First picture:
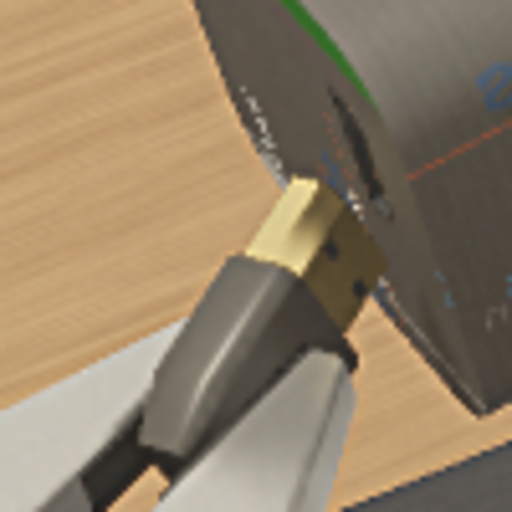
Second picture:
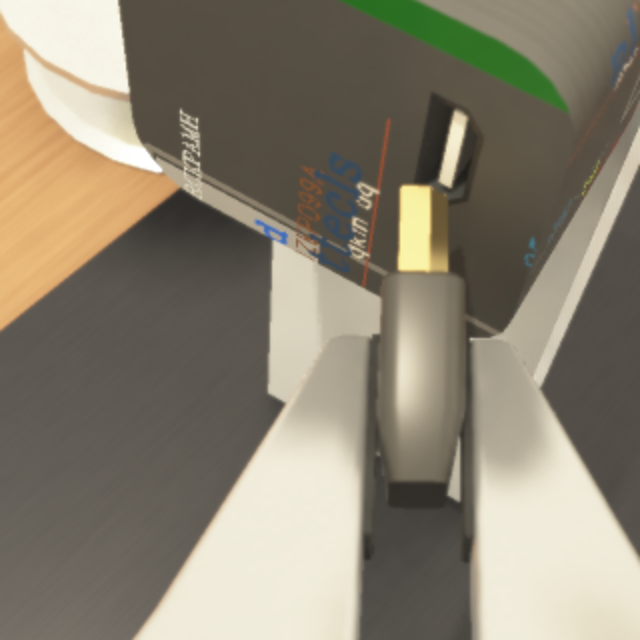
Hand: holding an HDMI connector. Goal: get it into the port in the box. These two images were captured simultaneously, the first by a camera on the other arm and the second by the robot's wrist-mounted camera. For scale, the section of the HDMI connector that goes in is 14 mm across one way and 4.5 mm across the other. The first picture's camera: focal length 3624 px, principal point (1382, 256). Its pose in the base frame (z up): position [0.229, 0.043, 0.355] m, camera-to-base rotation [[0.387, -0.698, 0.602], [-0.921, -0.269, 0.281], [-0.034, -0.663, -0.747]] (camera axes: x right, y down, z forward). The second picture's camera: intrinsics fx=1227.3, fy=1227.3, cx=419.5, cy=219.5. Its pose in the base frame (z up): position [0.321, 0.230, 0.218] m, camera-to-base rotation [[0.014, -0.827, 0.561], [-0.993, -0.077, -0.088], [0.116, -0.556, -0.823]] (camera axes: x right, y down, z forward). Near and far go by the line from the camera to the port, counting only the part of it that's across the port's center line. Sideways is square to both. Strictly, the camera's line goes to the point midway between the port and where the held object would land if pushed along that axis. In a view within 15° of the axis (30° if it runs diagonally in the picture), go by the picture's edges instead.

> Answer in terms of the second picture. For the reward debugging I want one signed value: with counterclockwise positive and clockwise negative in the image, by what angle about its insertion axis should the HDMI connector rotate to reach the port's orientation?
-3°
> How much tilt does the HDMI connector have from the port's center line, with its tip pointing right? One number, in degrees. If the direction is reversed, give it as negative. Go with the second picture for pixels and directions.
-30
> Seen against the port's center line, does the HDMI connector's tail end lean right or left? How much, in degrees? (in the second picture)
30° right
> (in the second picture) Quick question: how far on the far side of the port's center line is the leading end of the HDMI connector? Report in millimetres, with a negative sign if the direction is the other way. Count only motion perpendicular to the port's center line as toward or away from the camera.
6
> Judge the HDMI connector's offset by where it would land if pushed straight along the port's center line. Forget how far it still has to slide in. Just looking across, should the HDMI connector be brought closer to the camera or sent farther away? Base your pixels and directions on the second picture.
closer
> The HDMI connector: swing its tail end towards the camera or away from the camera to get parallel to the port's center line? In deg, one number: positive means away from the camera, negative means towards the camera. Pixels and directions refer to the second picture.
-3
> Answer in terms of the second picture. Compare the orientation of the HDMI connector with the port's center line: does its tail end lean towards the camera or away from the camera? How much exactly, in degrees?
3° away
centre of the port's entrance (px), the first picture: (364, 160)
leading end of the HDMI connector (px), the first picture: (349, 225)
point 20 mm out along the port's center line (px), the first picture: (157, 272)
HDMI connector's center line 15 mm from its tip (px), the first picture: (262, 362)
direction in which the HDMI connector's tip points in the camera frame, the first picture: [0.37, -0.80, 0.48]
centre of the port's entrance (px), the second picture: (448, 156)
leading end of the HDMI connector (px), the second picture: (423, 216)
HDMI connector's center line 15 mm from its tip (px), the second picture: (420, 360)
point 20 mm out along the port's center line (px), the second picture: (341, 309)
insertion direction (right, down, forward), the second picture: [0.48, -0.69, 0.54]
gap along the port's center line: 3 mm
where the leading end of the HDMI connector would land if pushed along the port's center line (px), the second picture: (438, 194)
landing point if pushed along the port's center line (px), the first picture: (380, 208)
